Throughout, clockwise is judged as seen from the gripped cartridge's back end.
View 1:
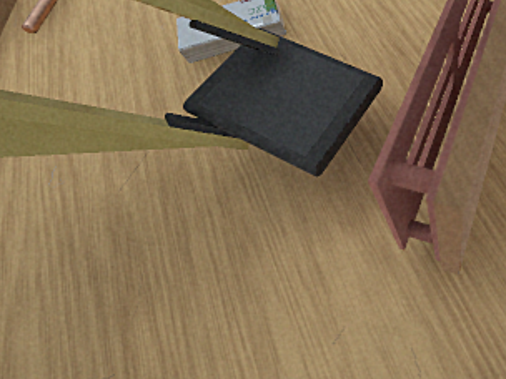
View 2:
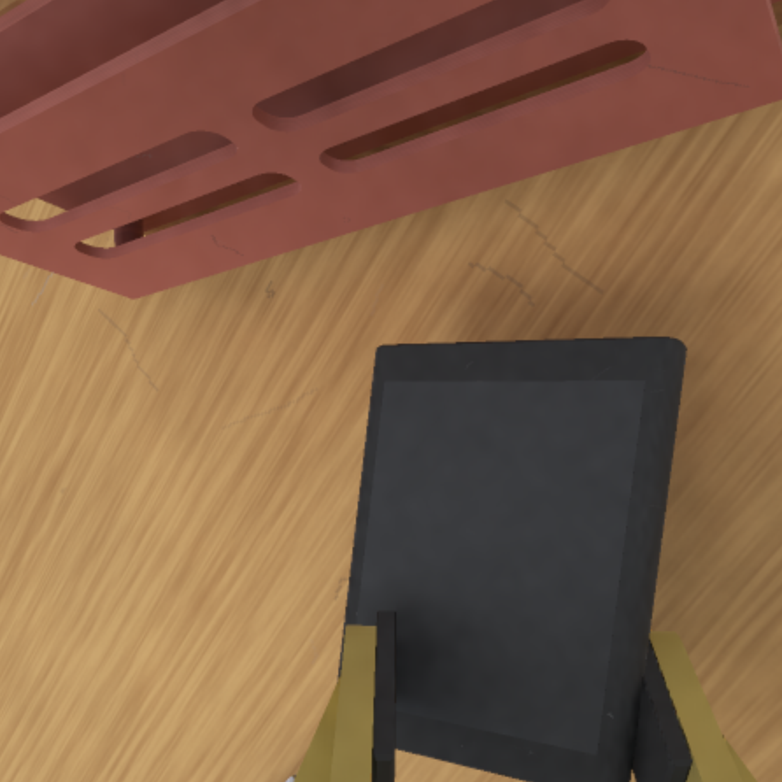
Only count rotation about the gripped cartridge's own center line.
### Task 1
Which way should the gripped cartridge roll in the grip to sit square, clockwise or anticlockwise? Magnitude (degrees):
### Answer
31° clockwise
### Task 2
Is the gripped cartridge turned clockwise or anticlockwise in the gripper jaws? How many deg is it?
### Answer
31° anticlockwise
